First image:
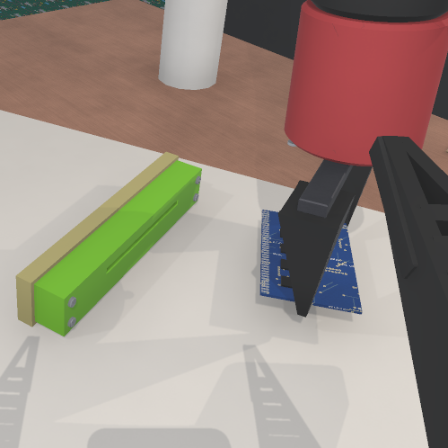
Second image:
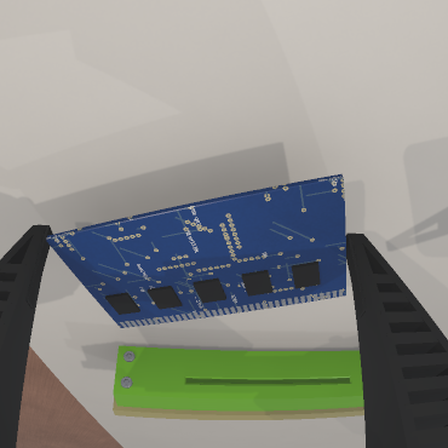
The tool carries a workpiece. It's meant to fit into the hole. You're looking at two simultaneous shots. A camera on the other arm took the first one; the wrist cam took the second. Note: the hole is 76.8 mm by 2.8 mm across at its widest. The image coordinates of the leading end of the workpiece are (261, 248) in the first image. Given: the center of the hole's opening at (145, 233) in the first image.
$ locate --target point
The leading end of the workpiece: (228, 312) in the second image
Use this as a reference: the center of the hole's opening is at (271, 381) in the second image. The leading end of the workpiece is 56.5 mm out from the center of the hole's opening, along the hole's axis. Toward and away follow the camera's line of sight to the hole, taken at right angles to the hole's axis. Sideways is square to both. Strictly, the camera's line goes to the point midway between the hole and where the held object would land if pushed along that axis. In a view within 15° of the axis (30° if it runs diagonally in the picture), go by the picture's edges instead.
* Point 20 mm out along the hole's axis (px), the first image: (177, 247)
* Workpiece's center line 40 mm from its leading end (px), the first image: (338, 262)
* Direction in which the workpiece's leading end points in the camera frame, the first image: [-0.97, -0.16, 0.18]
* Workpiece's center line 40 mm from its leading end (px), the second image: (190, 228)
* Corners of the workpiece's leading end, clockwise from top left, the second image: (125, 324), (340, 292), (341, 296), (125, 328)
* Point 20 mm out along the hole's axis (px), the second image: (282, 363)
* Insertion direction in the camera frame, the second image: [-0.04, 0.63, 0.78]
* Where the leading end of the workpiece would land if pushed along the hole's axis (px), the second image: (211, 378)
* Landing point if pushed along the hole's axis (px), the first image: (168, 213)
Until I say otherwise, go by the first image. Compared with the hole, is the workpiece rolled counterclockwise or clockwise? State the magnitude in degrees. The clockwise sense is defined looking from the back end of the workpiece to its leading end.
Clockwise, 1°
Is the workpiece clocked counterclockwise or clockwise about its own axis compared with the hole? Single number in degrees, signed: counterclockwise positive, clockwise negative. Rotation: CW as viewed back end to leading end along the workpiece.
-1
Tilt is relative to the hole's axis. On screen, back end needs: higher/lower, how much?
Lower, 12°
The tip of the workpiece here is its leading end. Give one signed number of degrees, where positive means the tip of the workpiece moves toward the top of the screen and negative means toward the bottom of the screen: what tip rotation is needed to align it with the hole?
12
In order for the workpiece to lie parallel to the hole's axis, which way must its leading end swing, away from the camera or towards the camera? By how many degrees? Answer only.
Away, 17°
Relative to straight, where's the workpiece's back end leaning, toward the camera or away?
It's leaning away from the camera.
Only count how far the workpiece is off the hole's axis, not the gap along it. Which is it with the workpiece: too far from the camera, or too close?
Too far from the camera, 22 mm.
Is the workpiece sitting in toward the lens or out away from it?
out
